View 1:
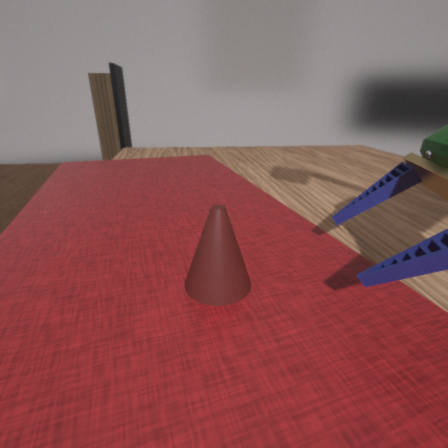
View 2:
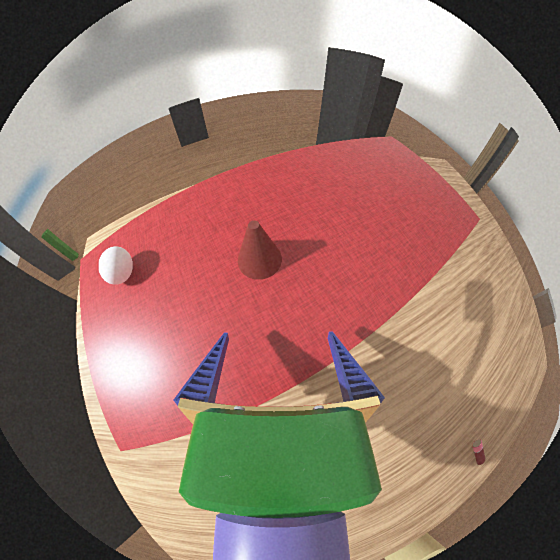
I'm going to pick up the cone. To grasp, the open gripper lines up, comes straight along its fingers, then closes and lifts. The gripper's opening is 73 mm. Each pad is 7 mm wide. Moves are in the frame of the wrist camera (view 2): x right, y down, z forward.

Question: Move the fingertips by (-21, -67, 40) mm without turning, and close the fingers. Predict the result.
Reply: It's held firmly, and lifts cleanly.

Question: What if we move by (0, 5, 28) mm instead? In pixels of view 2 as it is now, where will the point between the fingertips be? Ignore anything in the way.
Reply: (278, 333)

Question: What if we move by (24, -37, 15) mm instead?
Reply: (308, 284)

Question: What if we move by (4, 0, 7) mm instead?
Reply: (283, 334)

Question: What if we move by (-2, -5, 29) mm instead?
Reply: (275, 321)

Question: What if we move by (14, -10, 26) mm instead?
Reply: (295, 316)
